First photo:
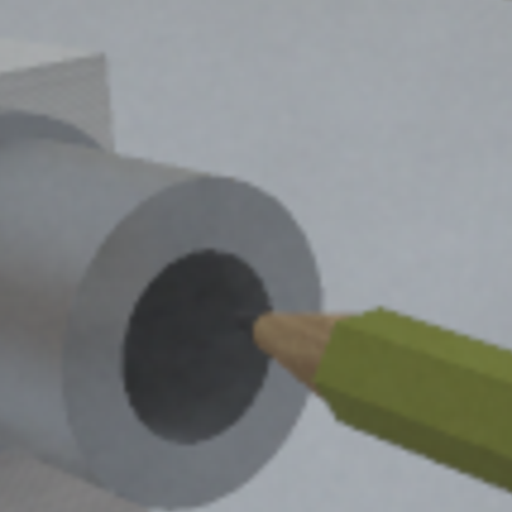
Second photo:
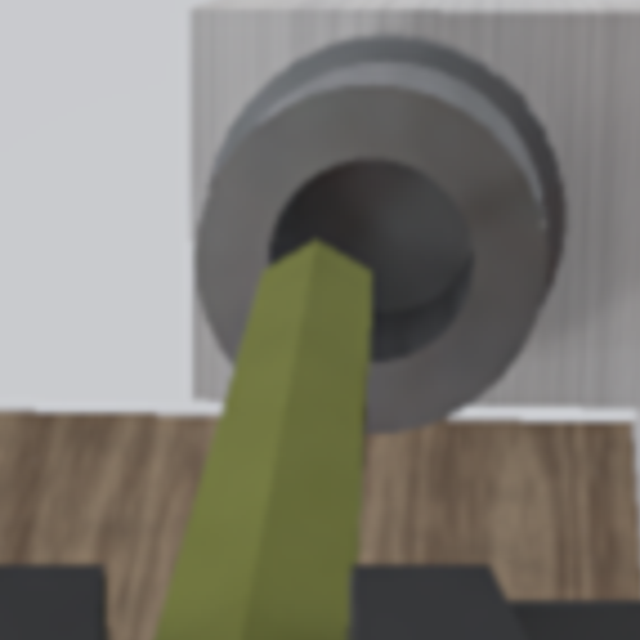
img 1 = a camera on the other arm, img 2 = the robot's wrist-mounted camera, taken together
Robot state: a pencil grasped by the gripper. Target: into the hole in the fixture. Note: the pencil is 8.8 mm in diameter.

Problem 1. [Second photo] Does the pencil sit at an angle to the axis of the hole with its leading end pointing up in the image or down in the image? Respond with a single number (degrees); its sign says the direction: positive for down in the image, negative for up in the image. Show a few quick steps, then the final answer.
Leading end at [321, 271]
50 mm back along its center line: [298, 410]
If it were straight, that would be at [266, 391]
The difference has a component of 18.4 px down in the image
At about 17.09 px/mm, that's 18.4 / 17.09 = 1.1 mm
Its tail end leans asin(1.1 / 50) = 1° that way, so its leading end points up in the image
Final answer: -1
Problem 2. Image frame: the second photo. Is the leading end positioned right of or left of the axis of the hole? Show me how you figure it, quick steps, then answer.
Leading end at [321, 271], hole at [370, 261]
Gap along the axis ≈ 5.1 mm
Pushed straight in, it lands at [325, 261]
Its miss has a component of 44.7 px left
Scale that way ≈ 12.97 px/mm
Offset = 44.7 / 12.97 = 3.4 mm
Final answer: left
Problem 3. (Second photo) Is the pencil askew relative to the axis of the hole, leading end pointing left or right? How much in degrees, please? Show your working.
Leading end at [321, 271]
50 mm back along its center line: [298, 410]
If it were straight, that would be at [266, 391]
The difference has a component of 32.2 px right
At about 17.34 px/mm, that's 32.2 / 17.34 = 1.9 mm
Its tail end leans asin(1.9 / 50) = 2° that way, so its leading end points left
Final answer: 2° left
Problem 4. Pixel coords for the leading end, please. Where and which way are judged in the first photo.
[238, 319]
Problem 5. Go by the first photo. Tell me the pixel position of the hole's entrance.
[200, 348]
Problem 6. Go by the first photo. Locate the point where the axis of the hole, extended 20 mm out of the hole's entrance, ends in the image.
[374, 405]
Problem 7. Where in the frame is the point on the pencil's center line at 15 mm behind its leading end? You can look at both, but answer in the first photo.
[370, 369]
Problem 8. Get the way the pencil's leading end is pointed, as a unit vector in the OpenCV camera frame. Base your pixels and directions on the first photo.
[-0.64, -0.35, 0.69]
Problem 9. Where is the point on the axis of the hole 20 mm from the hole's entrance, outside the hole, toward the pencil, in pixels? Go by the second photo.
[357, 300]
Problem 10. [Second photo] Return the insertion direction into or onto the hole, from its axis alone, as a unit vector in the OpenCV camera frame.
[0.10, -0.20, 0.97]
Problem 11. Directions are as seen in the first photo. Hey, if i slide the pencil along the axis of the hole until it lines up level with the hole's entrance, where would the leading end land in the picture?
[196, 307]
